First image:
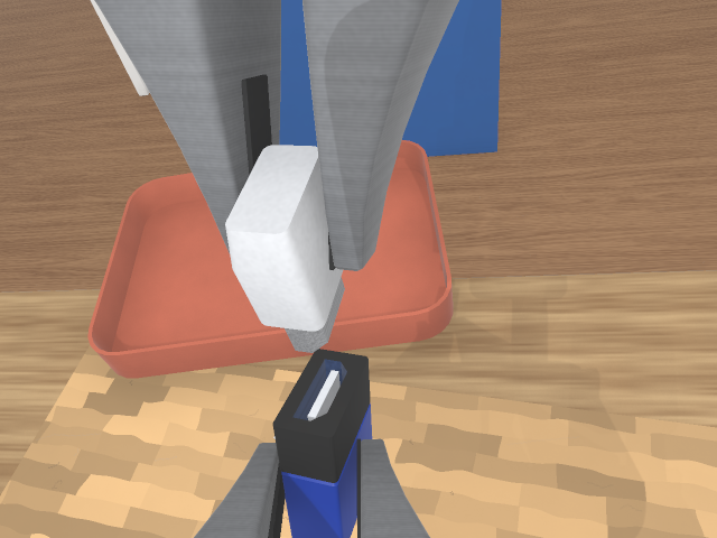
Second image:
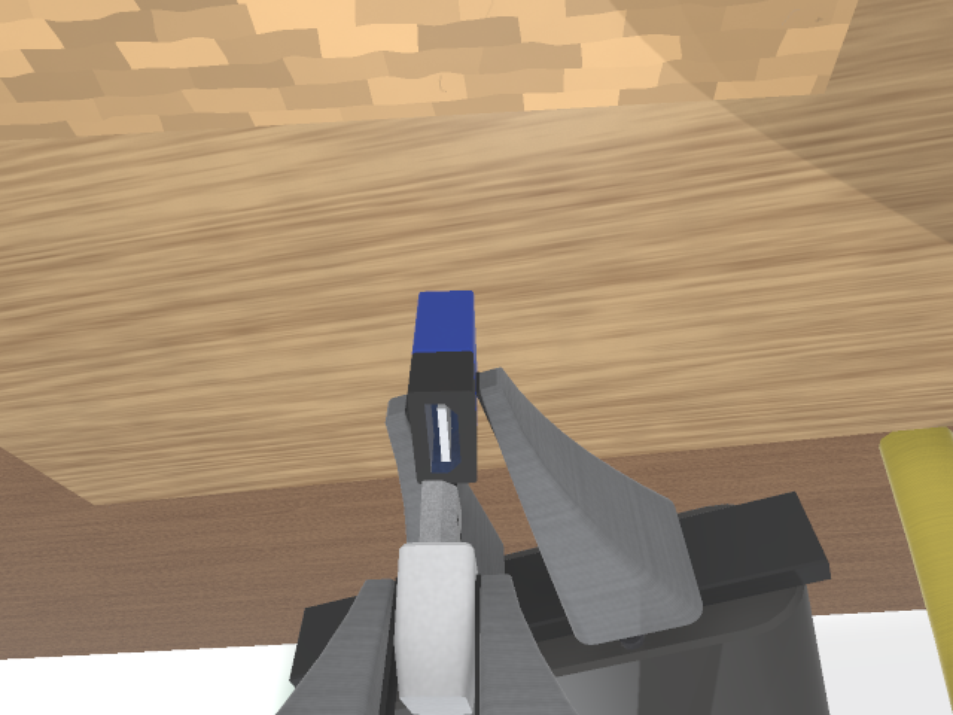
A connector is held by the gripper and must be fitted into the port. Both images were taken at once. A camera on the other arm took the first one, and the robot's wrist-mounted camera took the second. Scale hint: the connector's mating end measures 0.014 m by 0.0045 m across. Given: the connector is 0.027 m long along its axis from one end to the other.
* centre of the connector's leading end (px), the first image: (323, 314)
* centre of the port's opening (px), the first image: (323, 388)
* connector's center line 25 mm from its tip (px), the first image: (278, 196)
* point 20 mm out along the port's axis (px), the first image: (312, 285)
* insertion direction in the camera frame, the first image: [0.05, 0.86, 0.51]
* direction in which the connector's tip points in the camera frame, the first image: [0.17, 0.62, 0.77]
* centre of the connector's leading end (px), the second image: (443, 499)
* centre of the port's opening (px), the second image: (443, 439)
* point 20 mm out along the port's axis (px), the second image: (438, 540)
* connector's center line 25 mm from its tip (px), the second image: (438, 690)
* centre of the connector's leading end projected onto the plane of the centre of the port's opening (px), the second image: (446, 432)
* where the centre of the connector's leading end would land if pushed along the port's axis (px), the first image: (329, 383)

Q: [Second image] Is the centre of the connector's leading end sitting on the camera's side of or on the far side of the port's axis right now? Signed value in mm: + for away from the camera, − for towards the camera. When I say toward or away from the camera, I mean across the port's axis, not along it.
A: -1.6

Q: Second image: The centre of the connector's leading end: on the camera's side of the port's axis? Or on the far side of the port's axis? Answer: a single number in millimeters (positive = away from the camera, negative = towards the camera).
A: -1.6

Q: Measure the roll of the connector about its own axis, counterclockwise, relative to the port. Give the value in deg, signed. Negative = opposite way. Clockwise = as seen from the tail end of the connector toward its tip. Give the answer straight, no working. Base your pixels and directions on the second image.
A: 1

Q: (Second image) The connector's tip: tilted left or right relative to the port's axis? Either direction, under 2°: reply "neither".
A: neither

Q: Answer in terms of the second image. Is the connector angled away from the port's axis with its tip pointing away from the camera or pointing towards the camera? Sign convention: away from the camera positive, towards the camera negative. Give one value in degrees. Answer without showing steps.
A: -21

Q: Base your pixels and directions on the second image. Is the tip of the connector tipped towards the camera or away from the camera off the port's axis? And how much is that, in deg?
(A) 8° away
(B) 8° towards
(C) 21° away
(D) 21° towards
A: D

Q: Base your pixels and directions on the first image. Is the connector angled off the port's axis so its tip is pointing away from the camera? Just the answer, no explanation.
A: yes

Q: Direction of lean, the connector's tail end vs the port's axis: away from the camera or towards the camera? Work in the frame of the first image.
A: towards
